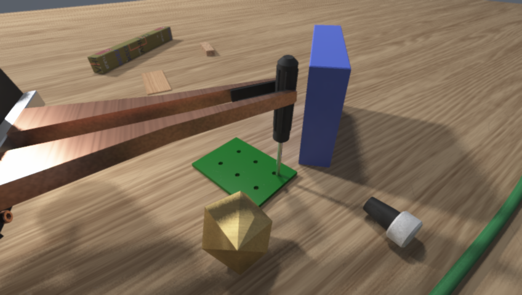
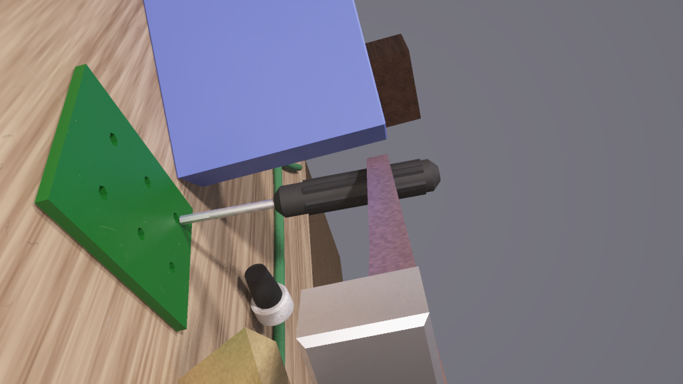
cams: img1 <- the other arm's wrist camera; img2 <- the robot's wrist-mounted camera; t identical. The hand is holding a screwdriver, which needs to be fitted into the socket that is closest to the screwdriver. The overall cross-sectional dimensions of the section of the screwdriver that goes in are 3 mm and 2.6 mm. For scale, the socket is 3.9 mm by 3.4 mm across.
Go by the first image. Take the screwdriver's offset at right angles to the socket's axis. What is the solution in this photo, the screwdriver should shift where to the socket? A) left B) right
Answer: A
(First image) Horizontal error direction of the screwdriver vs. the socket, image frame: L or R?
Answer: R
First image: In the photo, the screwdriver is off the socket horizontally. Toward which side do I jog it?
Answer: The left side
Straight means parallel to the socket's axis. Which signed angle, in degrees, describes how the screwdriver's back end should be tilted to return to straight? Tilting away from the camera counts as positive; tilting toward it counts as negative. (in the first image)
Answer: +4°
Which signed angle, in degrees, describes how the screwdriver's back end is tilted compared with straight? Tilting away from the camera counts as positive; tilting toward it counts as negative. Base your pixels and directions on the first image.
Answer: -4°
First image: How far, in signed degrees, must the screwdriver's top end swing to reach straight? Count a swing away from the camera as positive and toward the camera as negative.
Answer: +4°
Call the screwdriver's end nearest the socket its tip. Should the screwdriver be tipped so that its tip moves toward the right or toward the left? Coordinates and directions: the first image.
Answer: Its tip should move toward the right.
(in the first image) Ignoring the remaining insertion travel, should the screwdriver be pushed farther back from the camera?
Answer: Yes.
